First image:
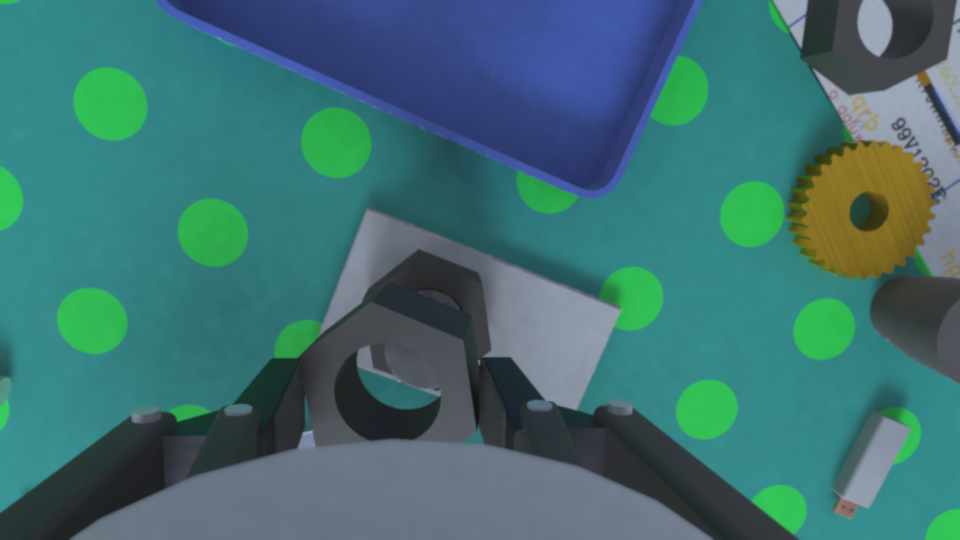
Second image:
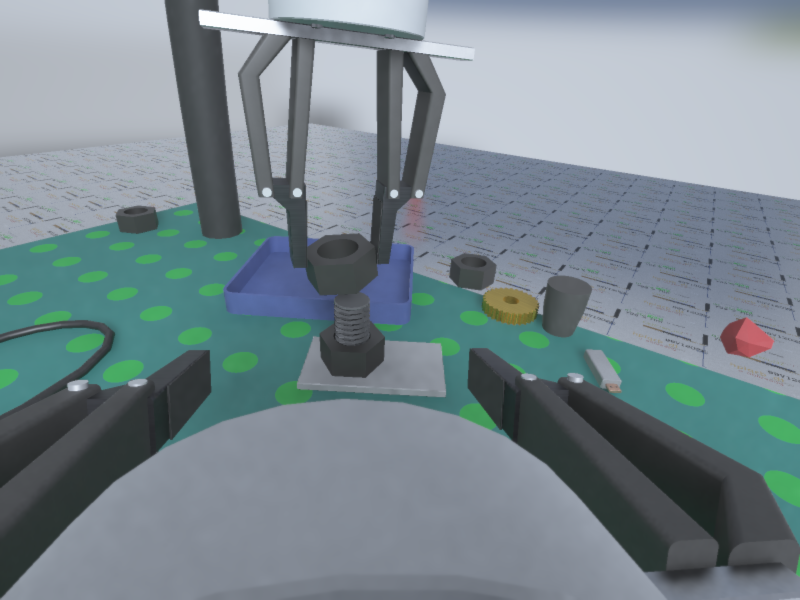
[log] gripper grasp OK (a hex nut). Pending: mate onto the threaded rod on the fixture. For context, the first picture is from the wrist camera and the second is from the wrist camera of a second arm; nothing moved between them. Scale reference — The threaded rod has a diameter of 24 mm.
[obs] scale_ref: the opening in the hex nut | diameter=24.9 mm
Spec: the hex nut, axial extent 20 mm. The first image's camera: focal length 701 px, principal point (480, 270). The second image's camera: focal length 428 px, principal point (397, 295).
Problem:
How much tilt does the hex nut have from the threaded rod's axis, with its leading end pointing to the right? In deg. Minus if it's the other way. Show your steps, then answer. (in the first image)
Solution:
Leading end at (404, 364)
20 mm back along its center line: (387, 394)
If it were straight, that would be at (400, 390)
The difference has a component of 12.5 px to the left
At about 4.38 px/mm, that's 12.5 / 4.38 = 2.9 mm
Its tail end leans asin(2.9 / 20) = 8° that way, so its leading end points to the right
Answer: 8

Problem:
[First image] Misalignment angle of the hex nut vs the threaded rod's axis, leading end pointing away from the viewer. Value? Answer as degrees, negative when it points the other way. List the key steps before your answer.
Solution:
Leading end at (404, 364)
20 mm back along its center line: (387, 394)
If it were straight, that would be at (400, 390)
The difference has a component of 5.0 px away from the viewer
At about 4.17 px/mm, that's 5.0 / 4.17 = 1.2 mm
Its tail end leans asin(1.2 / 20) = 3° that way, so its leading end points toward the viewer
Answer: -3

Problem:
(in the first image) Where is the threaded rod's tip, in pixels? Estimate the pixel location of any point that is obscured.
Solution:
(426, 350)

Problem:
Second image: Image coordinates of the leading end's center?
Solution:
(342, 277)

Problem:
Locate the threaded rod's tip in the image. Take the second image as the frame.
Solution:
(352, 299)

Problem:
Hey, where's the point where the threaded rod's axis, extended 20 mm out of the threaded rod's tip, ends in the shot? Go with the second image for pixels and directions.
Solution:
(351, 271)

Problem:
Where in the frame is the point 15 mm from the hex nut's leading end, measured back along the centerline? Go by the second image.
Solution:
(339, 256)

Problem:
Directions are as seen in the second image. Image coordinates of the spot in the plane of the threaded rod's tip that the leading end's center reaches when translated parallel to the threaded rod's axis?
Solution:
(343, 299)

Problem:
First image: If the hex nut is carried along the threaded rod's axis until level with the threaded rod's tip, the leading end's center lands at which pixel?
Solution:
(406, 347)

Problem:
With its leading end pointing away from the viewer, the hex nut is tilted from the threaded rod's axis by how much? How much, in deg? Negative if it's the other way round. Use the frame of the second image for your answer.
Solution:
5

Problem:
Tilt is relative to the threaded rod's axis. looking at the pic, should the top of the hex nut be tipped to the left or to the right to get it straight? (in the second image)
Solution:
right

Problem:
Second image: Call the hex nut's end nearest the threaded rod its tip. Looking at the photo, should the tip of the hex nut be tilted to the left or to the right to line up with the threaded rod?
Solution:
To the left.
